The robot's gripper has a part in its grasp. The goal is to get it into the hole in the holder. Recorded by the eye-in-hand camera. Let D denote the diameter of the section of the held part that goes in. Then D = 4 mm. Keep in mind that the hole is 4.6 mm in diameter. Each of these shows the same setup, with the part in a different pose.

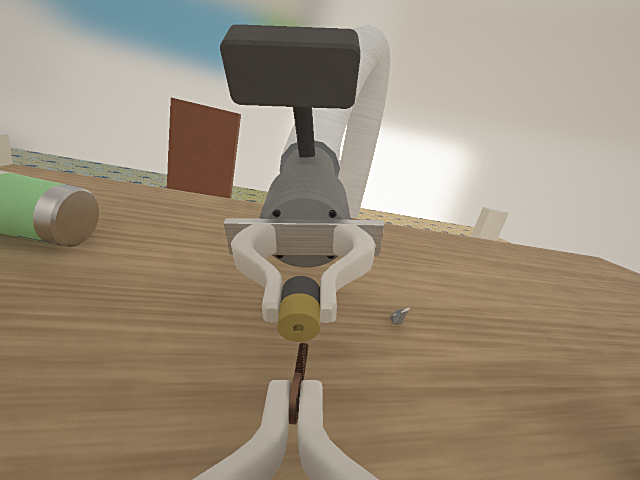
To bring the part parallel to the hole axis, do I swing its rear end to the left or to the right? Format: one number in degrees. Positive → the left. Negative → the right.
-5
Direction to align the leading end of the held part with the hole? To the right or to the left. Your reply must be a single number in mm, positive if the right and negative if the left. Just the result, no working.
-2.7
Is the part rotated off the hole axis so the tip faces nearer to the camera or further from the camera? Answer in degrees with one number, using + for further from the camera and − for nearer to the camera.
-5
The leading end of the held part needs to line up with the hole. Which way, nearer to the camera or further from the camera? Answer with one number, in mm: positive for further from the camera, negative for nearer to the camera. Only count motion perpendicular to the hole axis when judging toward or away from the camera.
0.3
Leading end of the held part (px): (303, 345)
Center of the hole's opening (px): (298, 328)

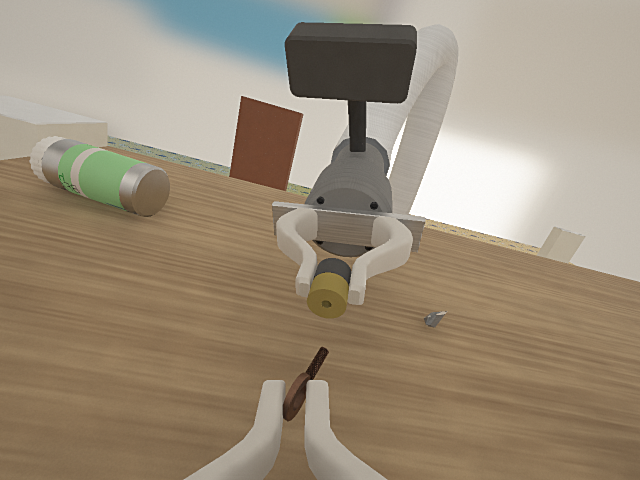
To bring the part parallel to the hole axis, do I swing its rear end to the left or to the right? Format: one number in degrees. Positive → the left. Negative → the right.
-18
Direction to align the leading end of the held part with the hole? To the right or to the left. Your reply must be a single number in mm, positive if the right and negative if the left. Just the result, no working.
-3.6
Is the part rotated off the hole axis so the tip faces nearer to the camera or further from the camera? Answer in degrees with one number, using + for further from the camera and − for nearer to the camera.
-7
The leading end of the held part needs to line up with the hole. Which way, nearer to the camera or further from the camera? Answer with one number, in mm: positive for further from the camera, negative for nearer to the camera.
-2.2
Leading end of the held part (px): (324, 349)
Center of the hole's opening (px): (326, 304)

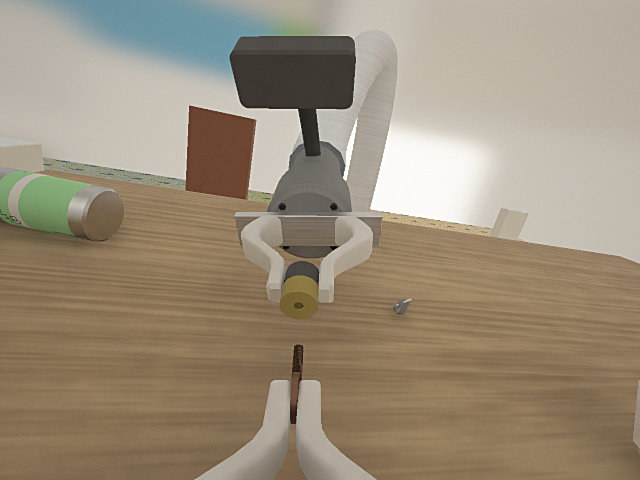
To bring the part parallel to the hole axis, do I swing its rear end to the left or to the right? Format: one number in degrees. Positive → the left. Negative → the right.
2
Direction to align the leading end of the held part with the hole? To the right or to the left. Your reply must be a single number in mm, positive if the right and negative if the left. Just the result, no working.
-2.2
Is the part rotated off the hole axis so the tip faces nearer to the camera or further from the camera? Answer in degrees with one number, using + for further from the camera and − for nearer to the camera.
0
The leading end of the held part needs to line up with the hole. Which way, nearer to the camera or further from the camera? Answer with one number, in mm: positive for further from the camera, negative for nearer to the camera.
1.1
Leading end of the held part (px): (298, 346)
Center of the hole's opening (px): (298, 306)

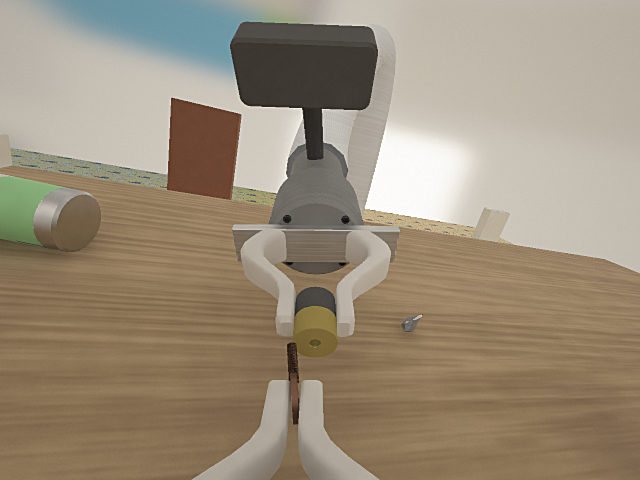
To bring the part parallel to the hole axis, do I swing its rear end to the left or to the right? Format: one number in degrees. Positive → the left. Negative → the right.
8
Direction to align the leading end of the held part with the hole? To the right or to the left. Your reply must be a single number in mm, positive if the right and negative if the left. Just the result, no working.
9.4
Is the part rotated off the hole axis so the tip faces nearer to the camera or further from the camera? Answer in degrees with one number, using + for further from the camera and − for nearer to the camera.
-6
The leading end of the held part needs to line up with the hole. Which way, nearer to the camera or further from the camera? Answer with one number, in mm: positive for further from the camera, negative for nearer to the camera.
-0.6
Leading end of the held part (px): (291, 344)
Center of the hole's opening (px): (315, 343)

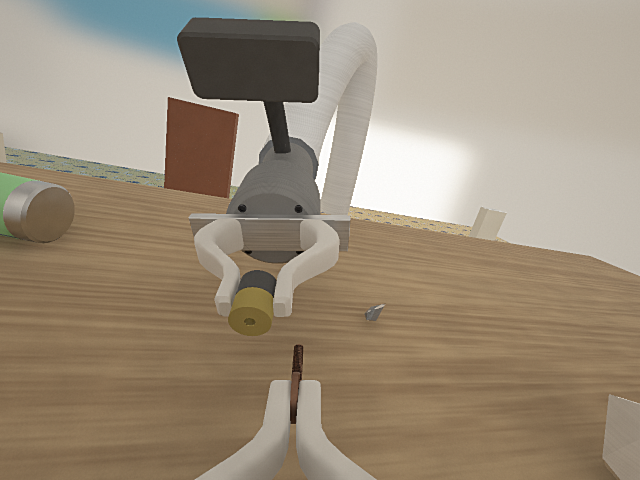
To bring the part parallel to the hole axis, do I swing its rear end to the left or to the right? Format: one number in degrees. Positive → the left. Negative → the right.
0
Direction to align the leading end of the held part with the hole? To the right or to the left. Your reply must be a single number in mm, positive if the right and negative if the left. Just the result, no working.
-21.6
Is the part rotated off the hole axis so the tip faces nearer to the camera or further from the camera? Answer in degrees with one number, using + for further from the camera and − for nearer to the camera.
0
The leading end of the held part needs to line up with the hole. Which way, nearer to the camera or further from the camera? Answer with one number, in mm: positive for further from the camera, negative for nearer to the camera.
-0.4
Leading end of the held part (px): (298, 346)
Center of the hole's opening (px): (249, 322)
